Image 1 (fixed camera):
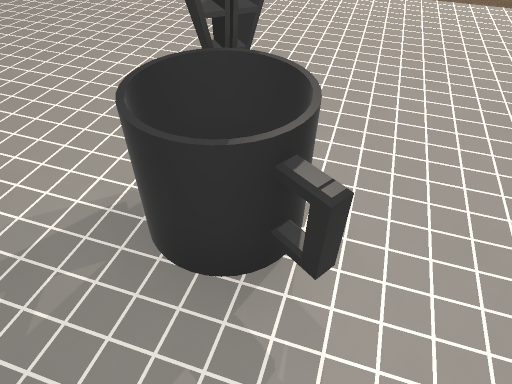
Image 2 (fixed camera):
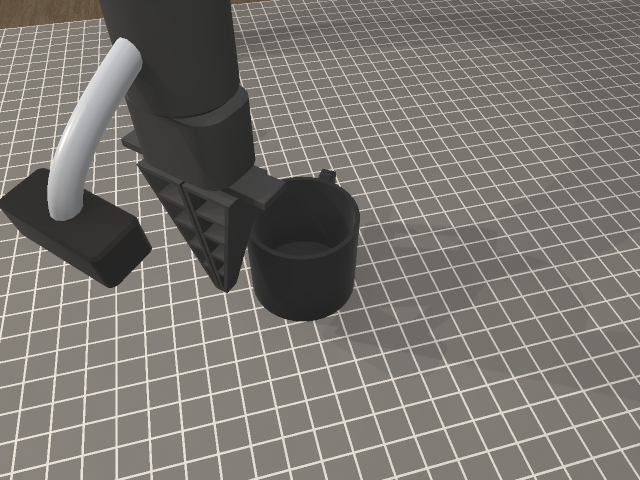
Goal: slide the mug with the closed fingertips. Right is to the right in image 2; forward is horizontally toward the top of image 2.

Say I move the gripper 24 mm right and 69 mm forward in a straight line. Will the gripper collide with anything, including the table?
Yes
